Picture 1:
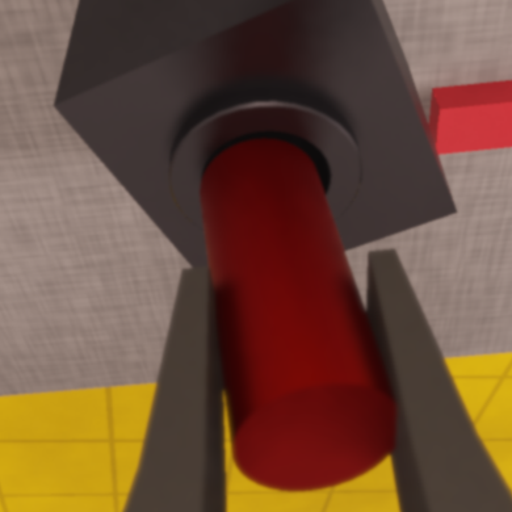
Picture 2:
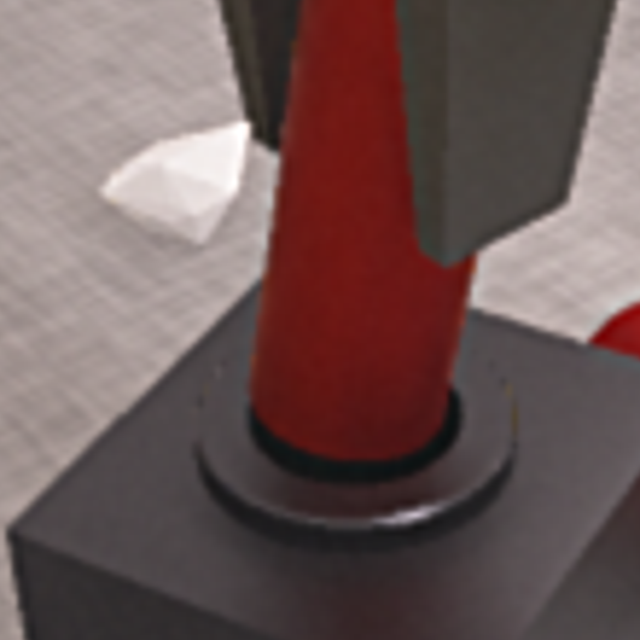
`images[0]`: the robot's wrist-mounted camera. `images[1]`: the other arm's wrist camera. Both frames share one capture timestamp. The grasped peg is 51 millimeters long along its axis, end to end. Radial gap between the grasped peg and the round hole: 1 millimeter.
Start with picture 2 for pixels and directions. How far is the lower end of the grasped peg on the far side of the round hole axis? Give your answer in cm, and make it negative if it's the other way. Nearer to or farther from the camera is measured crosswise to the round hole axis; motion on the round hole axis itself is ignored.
0.09
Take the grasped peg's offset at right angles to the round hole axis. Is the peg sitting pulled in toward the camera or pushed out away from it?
Pushed out away from the camera, 0.9 mm.
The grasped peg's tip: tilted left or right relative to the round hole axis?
Left
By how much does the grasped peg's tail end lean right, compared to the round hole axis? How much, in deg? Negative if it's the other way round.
9
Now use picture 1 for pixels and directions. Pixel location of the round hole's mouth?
(266,181)
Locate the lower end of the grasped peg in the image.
(259,189)
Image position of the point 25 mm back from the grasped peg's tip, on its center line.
(283,289)
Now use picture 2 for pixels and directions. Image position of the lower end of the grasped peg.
(346,395)
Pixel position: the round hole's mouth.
(355,414)
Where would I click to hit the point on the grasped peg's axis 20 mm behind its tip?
(375,236)
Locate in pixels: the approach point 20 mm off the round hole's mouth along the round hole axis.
(351,255)
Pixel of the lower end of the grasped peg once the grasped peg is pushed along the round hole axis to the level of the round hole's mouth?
(346,409)
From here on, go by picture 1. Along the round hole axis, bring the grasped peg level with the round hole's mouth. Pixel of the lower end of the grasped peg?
(259,182)
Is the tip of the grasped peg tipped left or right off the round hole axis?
Left
